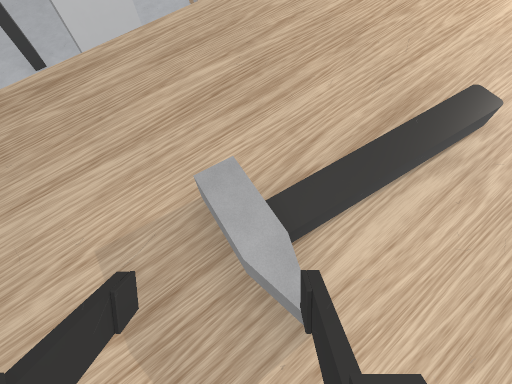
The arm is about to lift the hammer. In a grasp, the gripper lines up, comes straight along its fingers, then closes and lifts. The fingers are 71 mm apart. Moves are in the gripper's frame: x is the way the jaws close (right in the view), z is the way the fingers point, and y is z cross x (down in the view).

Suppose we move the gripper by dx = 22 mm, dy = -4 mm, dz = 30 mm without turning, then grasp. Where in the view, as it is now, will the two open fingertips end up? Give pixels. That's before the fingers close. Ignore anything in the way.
(202, 254) and (336, 253)

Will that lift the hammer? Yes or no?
Yes

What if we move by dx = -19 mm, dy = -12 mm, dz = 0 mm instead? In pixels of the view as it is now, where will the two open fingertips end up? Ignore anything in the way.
(91, 263) and (255, 262)

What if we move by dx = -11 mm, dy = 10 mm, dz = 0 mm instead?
(115, 311) and (275, 311)

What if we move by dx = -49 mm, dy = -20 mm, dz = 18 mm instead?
(50, 234) and (193, 233)
